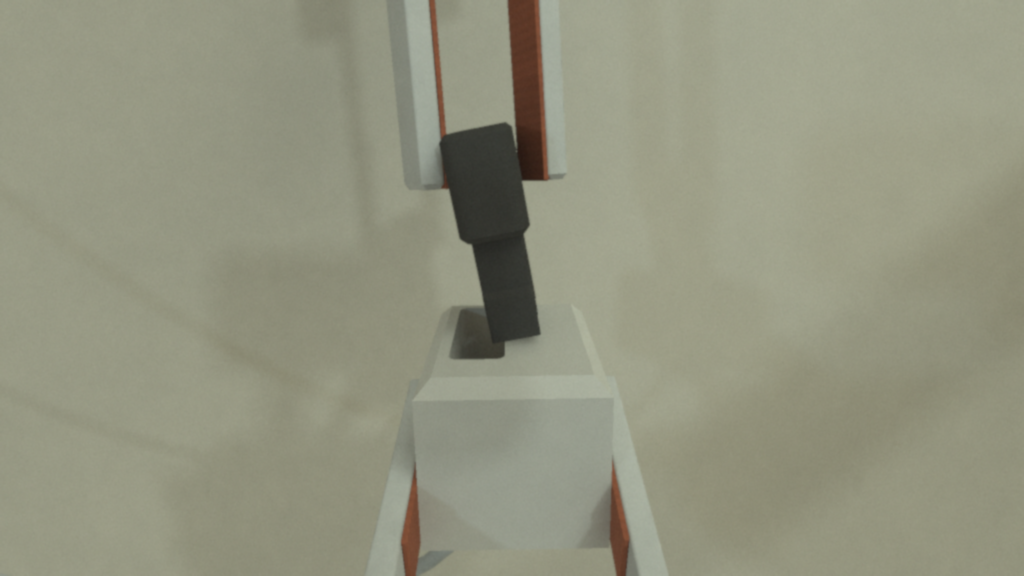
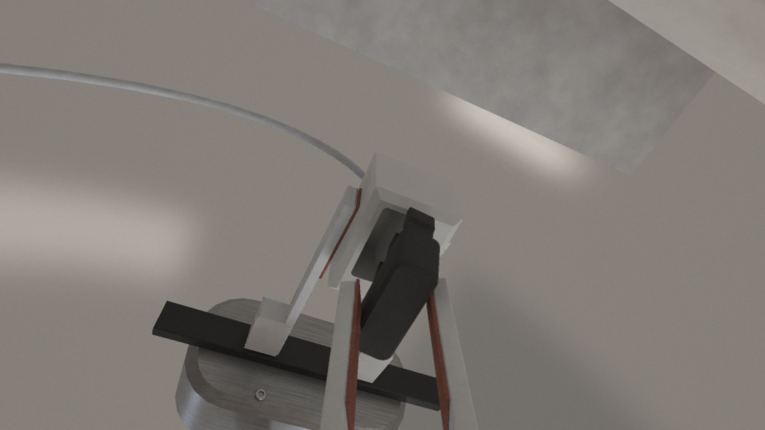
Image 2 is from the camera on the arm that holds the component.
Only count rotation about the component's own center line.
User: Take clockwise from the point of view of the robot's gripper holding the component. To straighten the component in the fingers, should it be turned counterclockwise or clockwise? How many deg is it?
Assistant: 26° counterclockwise

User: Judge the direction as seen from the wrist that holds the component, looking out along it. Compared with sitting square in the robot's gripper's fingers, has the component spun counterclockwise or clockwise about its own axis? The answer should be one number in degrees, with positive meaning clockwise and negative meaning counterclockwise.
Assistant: 26

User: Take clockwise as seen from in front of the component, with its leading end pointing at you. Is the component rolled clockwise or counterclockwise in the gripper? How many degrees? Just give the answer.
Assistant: 26° counterclockwise
